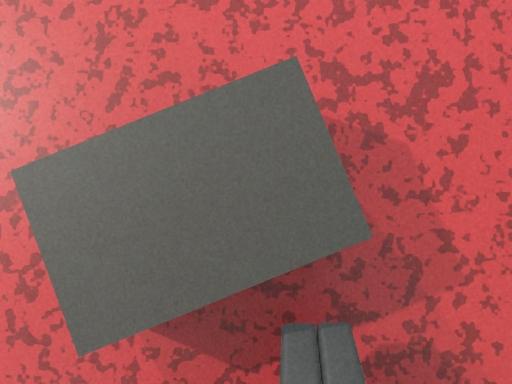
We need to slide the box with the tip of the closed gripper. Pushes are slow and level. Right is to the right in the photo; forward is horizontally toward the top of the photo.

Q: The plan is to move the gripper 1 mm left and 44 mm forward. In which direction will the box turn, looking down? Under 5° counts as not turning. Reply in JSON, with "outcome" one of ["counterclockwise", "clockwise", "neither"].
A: {"outcome": "counterclockwise"}
